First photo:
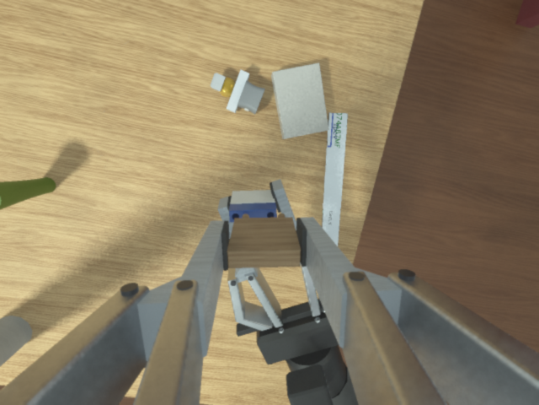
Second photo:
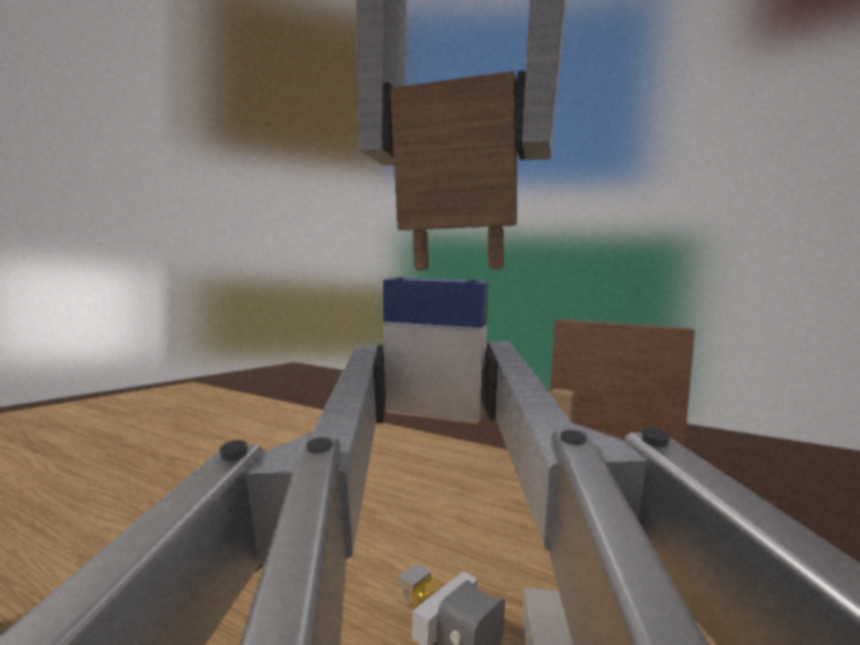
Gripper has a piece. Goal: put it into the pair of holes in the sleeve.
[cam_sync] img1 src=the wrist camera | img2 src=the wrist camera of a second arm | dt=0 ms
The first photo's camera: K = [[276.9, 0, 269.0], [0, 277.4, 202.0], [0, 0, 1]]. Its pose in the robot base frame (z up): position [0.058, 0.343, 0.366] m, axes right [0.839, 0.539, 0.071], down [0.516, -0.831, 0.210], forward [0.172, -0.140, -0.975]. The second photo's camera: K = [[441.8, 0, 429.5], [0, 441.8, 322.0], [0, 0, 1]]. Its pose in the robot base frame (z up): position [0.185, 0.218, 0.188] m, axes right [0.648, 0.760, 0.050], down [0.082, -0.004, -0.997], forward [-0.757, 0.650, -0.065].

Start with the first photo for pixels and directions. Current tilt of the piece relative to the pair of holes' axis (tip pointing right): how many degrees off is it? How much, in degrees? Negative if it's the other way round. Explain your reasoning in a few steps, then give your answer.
Tip at [263, 216]
50 mm back along its center line: [264, 258]
If it were straight, that would be at [268, 258]
The difference has a component of 4.8 px left
At about 2.15 px/mm, that's 4.8 / 2.15 = 2.2 mm
Its back end leans asin(2.2 / 50) = 3° that way, so its tip points right
Answer: 3
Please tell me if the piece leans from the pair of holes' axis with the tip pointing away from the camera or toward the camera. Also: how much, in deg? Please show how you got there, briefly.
Tip at [263, 216]
50 mm back along its center line: [264, 258]
If it were straight, that would be at [268, 258]
The difference has a component of 0.3 px away from the camera
At about 1.88 px/mm, that's 0.3 / 1.88 = 0.2 mm
Its back end leans asin(0.2 / 50) = 0° that way
Answer: 0 degrees
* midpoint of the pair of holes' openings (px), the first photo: [253, 216]
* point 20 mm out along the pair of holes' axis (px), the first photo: [253, 229]
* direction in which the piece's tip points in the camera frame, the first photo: [-0.02, -0.35, 0.94]
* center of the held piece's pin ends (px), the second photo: [457, 269]
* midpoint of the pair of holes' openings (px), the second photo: [435, 279]
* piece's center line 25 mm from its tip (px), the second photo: [455, 181]
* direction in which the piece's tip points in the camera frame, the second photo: [0.04, 0.98, 0.19]
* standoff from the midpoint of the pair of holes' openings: 3.2 mm
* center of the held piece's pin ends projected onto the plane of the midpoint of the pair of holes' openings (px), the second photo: [457, 280]
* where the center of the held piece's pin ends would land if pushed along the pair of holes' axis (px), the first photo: [263, 214]
